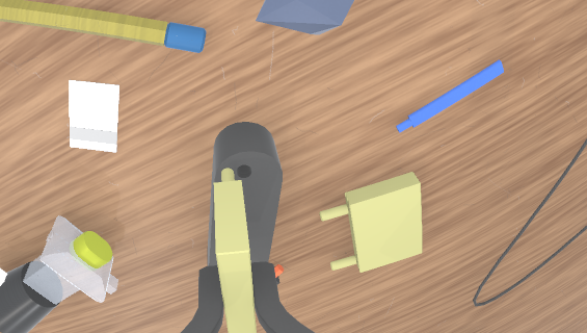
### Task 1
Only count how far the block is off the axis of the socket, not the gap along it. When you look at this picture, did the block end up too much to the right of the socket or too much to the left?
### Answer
left
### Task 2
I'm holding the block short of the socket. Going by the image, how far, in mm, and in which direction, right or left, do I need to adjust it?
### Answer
3.2 mm, right
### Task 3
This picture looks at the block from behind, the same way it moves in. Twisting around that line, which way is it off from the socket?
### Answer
Counterclockwise.
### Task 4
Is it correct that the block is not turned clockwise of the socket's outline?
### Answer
Yes
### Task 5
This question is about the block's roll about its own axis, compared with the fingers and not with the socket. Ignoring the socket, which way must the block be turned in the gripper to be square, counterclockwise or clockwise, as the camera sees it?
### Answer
It must be turned clockwise in the gripper.
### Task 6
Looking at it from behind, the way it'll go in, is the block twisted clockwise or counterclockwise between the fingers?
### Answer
counterclockwise
